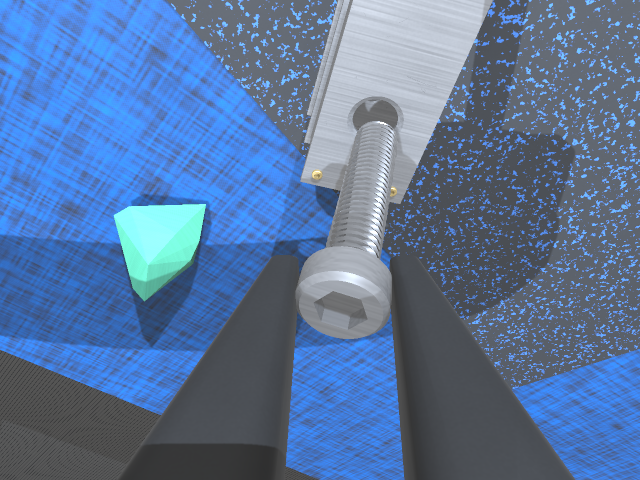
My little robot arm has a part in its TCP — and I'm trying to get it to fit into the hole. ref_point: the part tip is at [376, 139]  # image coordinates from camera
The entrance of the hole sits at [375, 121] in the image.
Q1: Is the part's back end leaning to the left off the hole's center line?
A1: Yes
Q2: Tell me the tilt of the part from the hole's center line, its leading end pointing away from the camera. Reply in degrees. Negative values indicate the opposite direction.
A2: 2
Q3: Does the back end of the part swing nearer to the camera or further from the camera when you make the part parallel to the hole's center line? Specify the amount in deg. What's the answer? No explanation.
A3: 2° further
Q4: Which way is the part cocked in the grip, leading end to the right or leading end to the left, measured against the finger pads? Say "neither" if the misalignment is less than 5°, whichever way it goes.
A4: Right
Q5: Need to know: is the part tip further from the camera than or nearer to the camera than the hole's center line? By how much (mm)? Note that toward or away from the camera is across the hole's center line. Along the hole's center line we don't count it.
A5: 6 mm further
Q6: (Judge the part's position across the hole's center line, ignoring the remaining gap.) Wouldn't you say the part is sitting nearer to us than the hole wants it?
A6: No
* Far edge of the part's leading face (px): [378, 156]
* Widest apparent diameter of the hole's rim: 46 px
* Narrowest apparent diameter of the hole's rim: 39 px
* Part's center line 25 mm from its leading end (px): [368, 177]
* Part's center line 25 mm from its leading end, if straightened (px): [380, 179]
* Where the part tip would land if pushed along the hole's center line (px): [376, 137]
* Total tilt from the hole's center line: 9°
